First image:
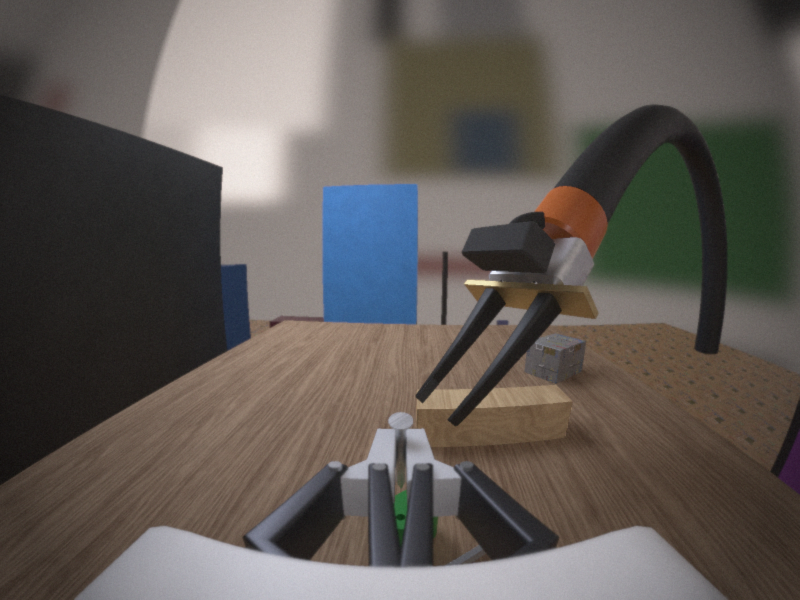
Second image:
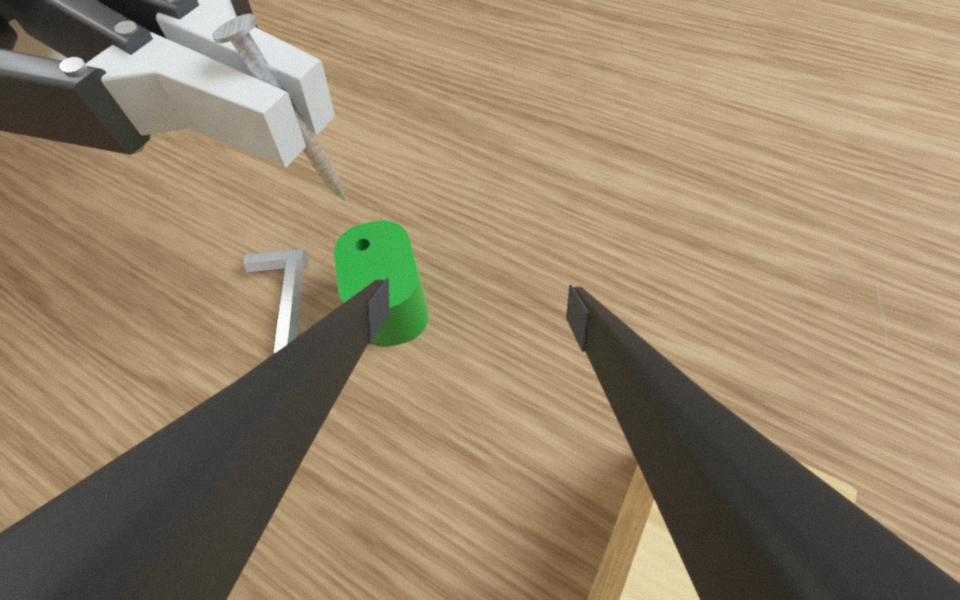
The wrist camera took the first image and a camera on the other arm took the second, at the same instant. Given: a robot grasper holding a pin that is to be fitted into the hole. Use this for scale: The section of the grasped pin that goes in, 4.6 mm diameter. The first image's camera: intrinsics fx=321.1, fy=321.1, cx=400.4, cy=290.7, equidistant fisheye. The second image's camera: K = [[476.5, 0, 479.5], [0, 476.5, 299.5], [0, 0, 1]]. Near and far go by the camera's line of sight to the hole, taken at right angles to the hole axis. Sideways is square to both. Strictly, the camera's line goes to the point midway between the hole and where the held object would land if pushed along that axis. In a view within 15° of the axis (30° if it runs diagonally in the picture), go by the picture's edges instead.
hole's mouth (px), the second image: (362, 244)
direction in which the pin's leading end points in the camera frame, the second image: [0.25, 0.58, 0.78]
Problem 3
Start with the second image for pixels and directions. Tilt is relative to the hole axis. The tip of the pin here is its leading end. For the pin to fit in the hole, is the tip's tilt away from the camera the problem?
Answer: No
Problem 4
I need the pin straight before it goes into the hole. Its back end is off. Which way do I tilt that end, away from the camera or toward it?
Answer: Toward the camera.
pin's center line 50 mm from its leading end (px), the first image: (400, 422)
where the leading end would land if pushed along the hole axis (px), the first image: (400, 516)
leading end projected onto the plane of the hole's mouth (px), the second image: (363, 245)
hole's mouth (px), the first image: (400, 517)
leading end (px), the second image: (344, 200)
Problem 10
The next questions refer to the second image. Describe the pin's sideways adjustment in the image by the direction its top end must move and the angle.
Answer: Right, 8°
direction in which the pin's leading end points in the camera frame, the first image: [0.00, 0.93, 0.36]
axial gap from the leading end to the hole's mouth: 22 mm
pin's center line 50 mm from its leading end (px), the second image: (235, 30)
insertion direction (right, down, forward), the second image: [0.04, 0.50, 0.87]
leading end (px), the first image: (400, 488)
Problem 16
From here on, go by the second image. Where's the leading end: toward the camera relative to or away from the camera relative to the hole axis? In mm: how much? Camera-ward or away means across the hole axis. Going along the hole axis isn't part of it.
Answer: 0 mm
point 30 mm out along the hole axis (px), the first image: (400, 478)
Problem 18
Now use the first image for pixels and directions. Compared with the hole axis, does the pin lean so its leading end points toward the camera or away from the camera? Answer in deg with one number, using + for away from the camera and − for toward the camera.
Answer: +14
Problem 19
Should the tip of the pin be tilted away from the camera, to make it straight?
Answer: No
